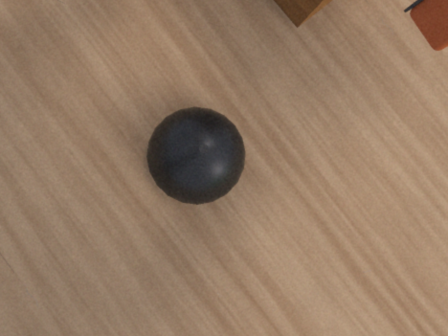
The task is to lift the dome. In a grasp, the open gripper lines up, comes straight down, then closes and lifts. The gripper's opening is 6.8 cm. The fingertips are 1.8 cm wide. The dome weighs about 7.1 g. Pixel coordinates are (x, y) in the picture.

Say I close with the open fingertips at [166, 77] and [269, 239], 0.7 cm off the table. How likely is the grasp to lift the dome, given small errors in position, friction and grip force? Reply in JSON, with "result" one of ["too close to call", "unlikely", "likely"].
{"result": "too close to call"}
